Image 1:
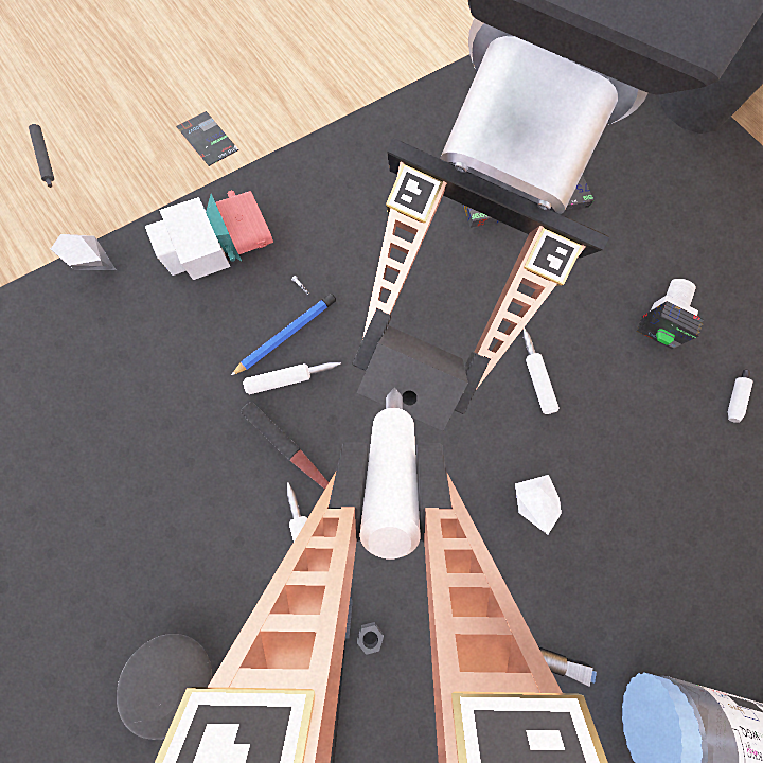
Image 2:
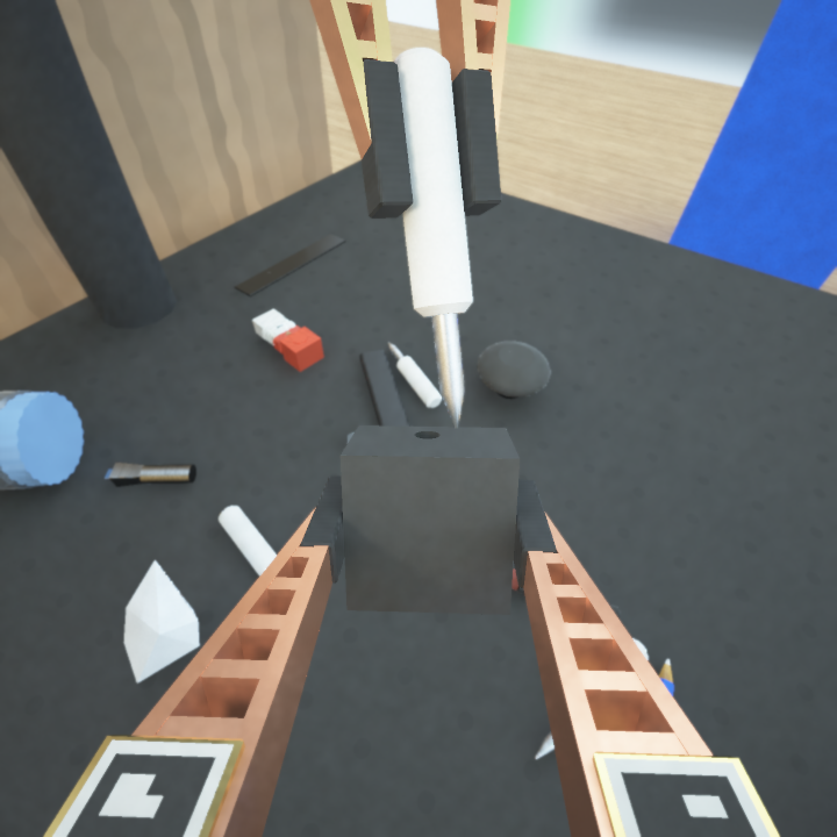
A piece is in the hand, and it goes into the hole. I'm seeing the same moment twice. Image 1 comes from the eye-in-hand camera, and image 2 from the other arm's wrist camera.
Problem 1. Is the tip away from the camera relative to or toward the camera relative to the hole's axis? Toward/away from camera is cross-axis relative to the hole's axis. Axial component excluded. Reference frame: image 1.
toward

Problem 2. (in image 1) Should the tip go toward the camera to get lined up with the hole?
no

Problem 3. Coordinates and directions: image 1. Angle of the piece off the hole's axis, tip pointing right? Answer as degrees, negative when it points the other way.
-6

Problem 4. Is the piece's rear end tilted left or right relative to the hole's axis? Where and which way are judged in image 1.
right

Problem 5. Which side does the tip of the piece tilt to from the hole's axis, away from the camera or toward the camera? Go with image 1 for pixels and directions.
toward
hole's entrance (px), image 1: [409, 397]
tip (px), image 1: [394, 388]
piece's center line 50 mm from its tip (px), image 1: [392, 466]
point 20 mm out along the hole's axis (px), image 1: [405, 417]
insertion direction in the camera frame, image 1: [0.11, -0.28, 0.95]
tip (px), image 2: [456, 427]
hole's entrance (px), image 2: [427, 434]
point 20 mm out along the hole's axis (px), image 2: [427, 351]
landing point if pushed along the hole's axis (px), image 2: [456, 437]
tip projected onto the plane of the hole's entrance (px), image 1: [395, 386]
